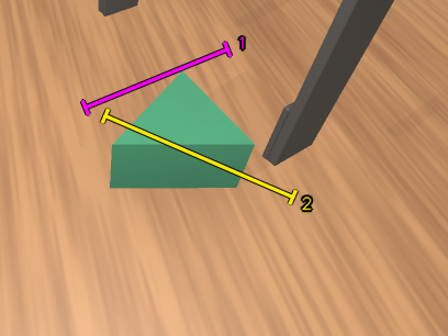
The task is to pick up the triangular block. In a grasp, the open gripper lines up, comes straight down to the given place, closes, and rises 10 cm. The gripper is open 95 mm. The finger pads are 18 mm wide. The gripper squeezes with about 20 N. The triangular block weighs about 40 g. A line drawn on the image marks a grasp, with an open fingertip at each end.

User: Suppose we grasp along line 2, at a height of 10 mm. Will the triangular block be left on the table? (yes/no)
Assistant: no
